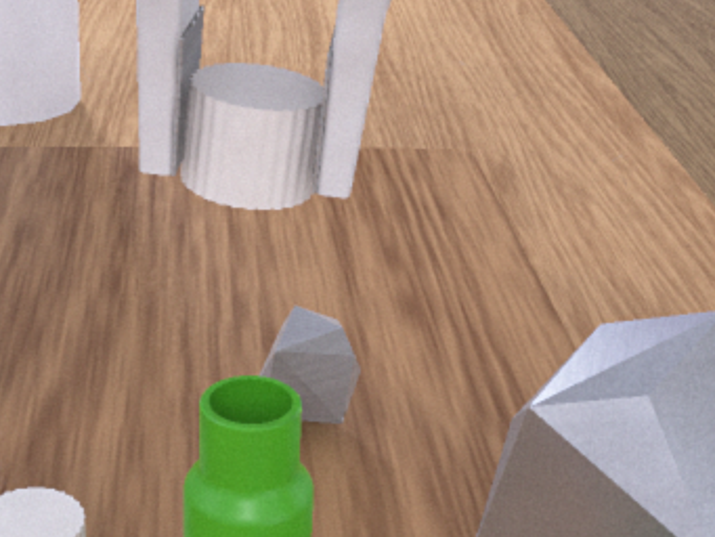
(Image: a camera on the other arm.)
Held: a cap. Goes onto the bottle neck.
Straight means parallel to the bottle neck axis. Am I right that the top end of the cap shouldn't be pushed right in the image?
Yes
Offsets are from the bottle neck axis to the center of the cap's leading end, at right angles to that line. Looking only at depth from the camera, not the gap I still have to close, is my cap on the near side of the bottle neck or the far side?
It's on the far side.
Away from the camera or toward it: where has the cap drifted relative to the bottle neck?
Away from it
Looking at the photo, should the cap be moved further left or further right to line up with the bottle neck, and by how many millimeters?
Further right, 1.4 mm
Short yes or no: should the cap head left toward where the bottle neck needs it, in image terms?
No
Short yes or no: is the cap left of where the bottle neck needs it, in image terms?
Yes
